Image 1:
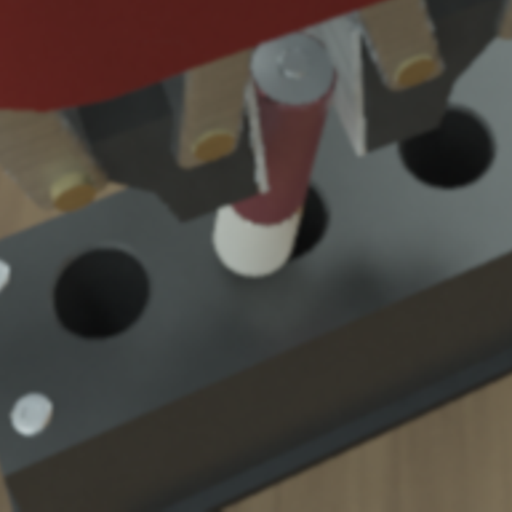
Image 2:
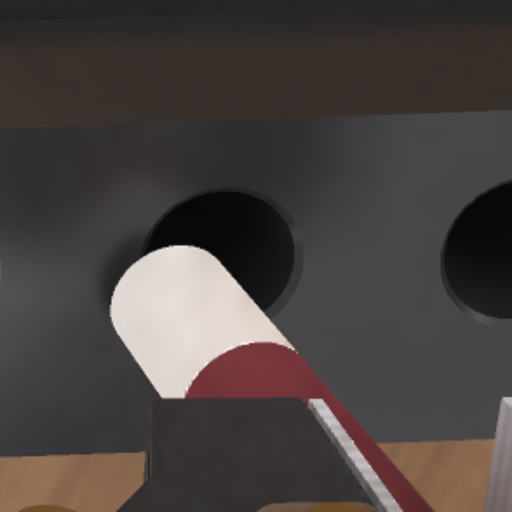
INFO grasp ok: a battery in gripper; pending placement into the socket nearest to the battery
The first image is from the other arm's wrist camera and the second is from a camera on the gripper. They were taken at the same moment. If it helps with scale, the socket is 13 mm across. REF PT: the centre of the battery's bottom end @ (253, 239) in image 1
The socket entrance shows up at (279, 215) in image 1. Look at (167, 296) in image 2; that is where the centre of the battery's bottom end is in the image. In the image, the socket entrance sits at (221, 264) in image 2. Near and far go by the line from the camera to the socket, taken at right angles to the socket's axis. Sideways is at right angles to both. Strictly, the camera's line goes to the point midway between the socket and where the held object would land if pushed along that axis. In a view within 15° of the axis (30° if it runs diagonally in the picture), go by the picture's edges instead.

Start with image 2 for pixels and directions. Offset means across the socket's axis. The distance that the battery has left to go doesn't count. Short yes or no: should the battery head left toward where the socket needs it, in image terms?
No

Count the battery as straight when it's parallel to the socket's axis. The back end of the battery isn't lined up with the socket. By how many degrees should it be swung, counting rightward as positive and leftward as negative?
-4.0°

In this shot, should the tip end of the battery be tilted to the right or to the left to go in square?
It should be tilted to the right.

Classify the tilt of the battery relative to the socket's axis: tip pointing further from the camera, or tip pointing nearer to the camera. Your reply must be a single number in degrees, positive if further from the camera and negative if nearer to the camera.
-9.9

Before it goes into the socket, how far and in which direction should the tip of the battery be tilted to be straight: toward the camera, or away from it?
9.9° away from the camera

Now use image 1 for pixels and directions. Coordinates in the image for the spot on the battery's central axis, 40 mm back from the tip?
(288, 85)

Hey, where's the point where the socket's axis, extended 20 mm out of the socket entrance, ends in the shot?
(269, 137)

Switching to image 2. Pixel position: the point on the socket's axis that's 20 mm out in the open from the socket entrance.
(304, 382)

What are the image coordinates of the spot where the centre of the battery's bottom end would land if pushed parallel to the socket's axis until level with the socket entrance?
(164, 291)

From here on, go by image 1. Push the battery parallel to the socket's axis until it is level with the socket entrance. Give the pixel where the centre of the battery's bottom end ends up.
(253, 243)
